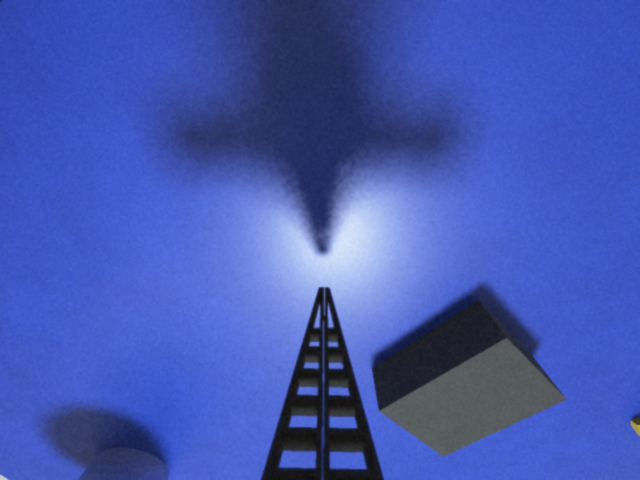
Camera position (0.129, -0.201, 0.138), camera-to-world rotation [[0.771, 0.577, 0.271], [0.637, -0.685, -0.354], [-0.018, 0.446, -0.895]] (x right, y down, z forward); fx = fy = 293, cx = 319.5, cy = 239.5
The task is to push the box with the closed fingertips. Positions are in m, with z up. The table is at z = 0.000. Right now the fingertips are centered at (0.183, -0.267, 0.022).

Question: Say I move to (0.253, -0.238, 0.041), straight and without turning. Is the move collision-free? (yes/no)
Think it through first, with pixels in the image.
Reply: Path of the gripper's tip: (324, 291) to (482, 358)
Height above the table: 0.022 m to 0.041 m
Nothing is in the way.
Answer: yes

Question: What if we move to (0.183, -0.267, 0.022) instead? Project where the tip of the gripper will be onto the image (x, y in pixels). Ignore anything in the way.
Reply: (323, 290)

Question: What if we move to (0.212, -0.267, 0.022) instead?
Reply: (367, 320)
